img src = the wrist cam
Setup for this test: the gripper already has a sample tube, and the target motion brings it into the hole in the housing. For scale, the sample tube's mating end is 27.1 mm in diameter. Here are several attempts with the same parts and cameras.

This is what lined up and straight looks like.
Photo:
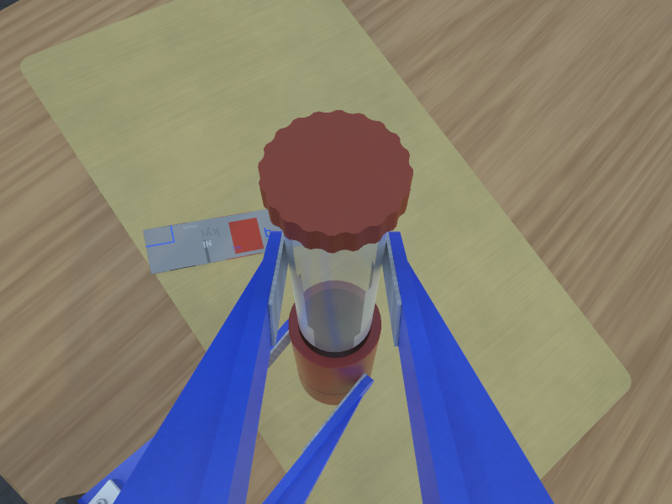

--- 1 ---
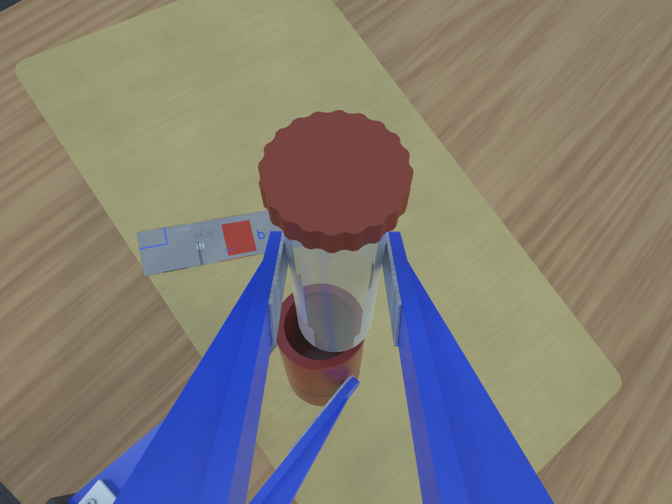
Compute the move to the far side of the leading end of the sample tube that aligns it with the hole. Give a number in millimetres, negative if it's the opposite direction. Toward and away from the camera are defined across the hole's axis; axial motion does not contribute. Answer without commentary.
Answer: 0.5

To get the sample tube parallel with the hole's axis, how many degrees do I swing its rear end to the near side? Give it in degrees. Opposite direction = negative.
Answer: 0

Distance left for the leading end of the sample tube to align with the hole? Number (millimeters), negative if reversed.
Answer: 5.6

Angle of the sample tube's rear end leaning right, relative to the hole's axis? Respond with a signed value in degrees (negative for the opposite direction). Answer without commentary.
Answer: 0

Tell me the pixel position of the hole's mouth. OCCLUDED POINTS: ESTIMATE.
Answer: (320, 324)

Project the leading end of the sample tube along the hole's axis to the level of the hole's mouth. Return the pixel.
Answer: (334, 325)

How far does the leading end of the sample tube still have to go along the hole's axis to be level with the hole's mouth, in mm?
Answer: 8.5 mm

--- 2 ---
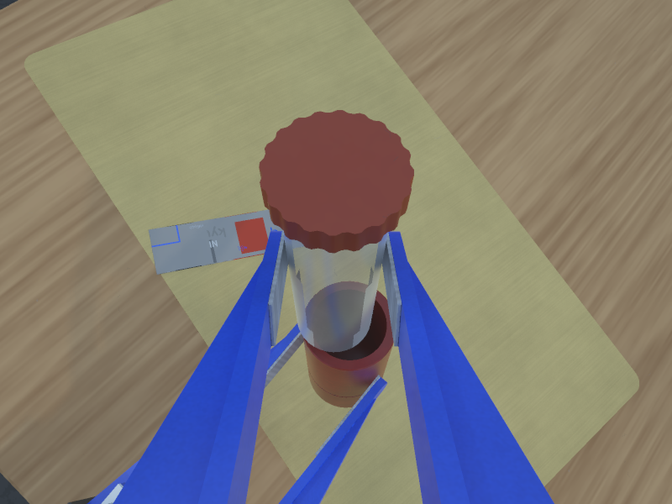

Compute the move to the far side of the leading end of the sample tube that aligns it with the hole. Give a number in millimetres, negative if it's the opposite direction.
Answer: -1.4

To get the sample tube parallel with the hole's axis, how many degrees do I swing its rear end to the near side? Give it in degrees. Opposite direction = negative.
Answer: 0

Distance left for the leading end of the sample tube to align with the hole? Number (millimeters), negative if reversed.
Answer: -5.8

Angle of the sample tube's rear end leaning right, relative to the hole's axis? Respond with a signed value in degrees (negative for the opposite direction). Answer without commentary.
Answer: 0

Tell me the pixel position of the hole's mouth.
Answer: (349, 323)

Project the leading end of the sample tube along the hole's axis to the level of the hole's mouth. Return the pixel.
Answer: (334, 319)

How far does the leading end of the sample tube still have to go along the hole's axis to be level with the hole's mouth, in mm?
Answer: 2.2 mm

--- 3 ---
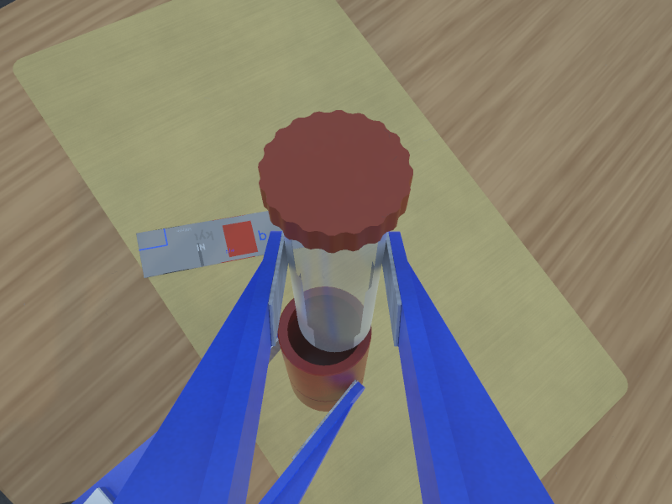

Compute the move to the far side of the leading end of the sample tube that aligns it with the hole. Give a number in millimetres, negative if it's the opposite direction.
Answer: -2.9

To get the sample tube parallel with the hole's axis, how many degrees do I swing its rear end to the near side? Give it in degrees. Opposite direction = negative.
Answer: 0

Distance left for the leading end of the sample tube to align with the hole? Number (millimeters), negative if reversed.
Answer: 3.9

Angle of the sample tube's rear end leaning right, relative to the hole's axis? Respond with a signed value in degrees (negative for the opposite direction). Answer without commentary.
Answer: 0

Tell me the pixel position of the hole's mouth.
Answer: (324, 329)

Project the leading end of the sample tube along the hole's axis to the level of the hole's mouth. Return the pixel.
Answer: (334, 321)

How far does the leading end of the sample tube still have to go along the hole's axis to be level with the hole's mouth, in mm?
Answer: 4.2 mm

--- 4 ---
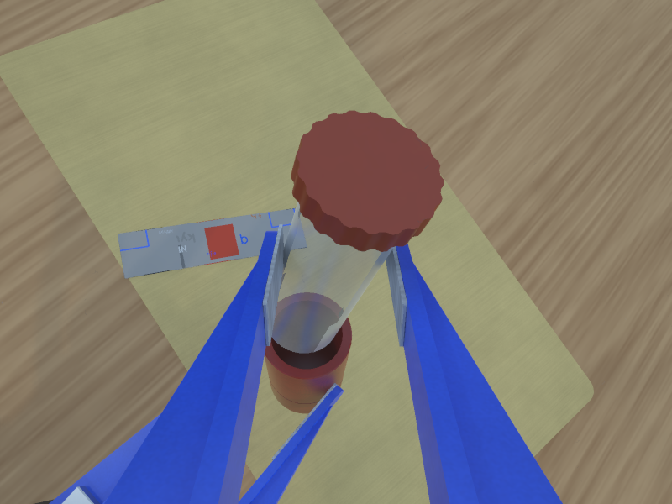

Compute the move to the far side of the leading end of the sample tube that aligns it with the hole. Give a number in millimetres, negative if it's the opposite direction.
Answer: -1.4

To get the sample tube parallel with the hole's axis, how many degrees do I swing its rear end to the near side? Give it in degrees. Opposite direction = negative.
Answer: 1

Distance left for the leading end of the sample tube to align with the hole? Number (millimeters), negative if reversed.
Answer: -1.8

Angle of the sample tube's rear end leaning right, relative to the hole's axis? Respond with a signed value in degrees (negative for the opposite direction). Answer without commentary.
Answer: 10

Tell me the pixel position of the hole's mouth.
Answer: (306, 333)

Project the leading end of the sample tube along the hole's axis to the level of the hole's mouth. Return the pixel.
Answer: (302, 330)

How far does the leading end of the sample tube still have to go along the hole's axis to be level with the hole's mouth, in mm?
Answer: 12.7 mm

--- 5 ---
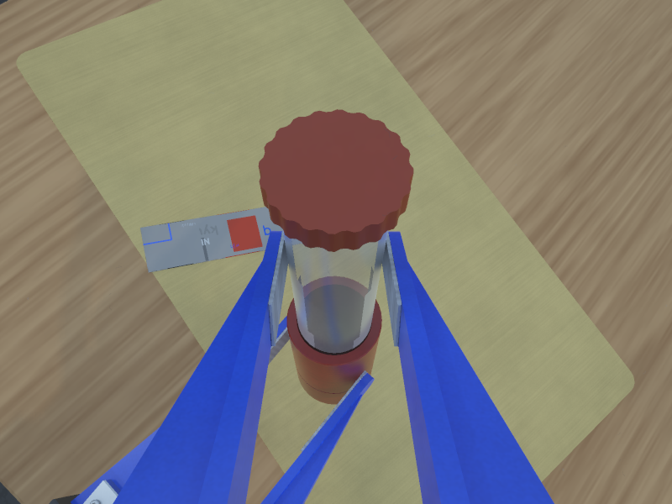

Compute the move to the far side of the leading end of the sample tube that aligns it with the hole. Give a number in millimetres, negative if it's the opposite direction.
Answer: -0.1

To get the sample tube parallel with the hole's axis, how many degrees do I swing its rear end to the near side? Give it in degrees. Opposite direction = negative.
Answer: 0

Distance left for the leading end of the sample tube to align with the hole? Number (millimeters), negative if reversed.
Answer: 0.1

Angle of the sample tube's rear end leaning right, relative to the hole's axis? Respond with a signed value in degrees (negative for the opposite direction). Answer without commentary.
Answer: 0

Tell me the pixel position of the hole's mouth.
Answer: (334, 318)

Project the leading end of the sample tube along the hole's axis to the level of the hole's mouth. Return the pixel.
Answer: (334, 318)

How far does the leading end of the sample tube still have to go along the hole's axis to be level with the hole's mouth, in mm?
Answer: 0.2 mm

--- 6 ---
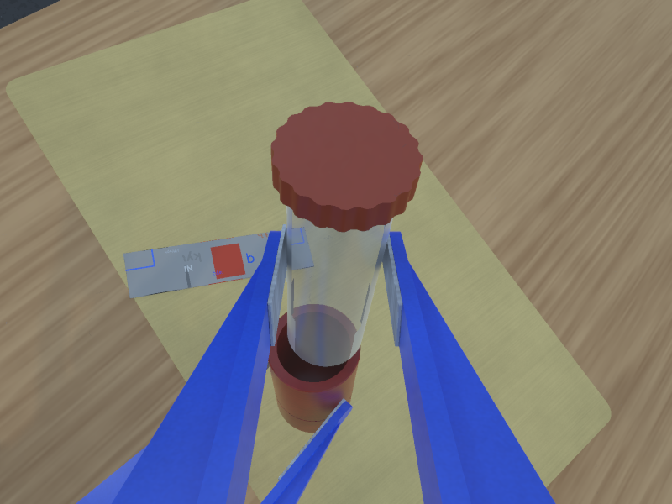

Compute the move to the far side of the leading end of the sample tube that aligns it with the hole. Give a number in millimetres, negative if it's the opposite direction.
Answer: -1.8

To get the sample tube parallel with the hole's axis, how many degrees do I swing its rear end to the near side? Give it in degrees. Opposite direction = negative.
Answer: 4

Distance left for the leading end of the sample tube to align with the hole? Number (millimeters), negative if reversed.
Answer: 3.9

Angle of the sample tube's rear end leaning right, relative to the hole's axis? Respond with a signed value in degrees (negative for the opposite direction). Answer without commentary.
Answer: 2

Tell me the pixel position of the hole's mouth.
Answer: (313, 345)

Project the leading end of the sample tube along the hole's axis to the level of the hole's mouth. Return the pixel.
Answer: (324, 341)

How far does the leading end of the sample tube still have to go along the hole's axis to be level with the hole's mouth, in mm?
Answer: 8.9 mm

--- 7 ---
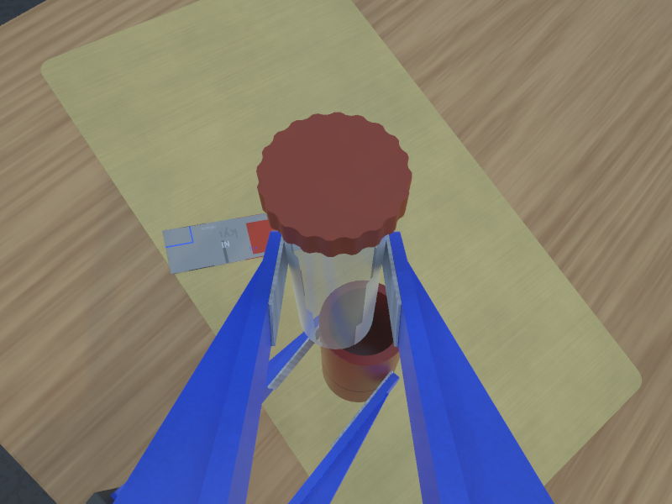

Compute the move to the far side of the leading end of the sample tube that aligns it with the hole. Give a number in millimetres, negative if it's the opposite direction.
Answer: 2.2

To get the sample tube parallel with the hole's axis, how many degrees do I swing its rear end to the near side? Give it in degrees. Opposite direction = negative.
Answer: -1

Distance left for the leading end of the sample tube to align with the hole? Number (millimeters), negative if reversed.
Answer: -10.7

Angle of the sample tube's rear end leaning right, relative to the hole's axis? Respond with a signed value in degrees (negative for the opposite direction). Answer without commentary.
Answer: 0

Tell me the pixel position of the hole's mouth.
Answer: (364, 320)

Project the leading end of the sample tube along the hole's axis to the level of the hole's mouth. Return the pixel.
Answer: (336, 323)

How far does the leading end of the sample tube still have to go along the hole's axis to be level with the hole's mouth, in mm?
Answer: 10.0 mm
